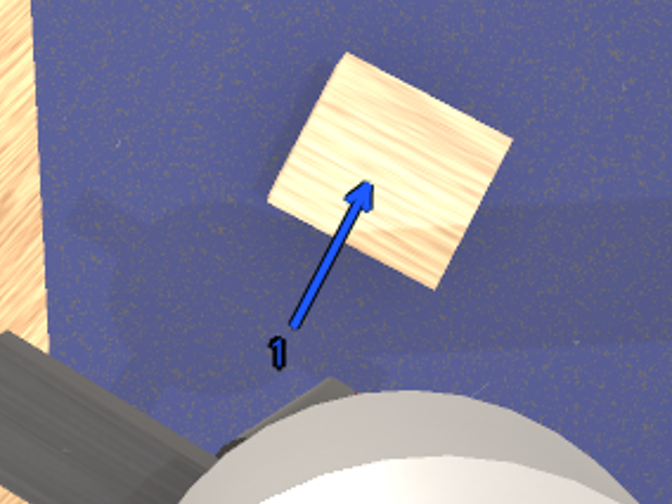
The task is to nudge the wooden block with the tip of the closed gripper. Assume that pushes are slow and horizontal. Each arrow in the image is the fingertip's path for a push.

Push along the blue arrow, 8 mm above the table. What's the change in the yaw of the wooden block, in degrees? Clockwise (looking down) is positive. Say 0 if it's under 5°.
0
